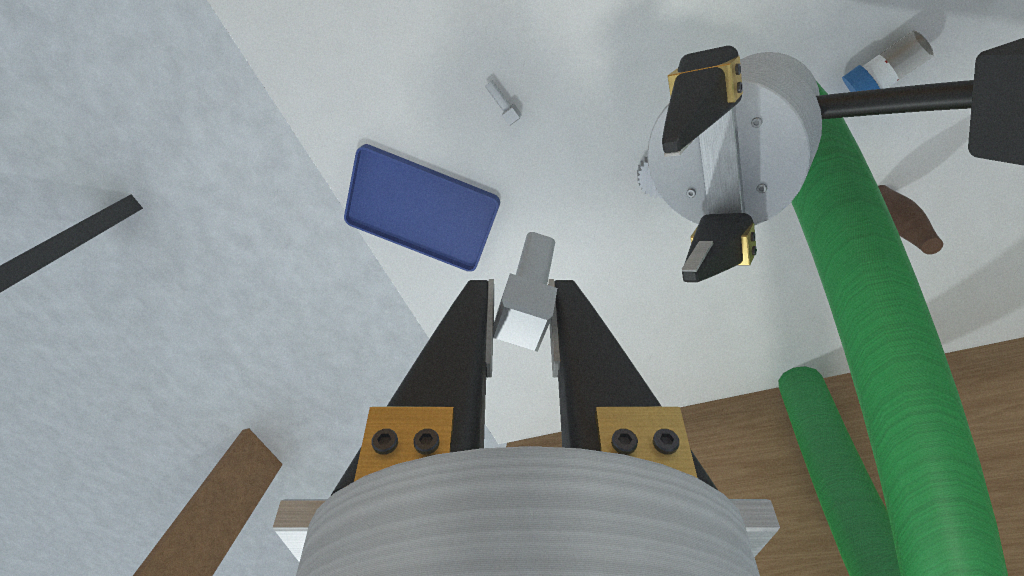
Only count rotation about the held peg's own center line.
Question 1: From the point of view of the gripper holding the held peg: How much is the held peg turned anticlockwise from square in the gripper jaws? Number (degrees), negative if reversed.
-14.9
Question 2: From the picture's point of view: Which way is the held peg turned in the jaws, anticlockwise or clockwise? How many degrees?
14.9° clockwise
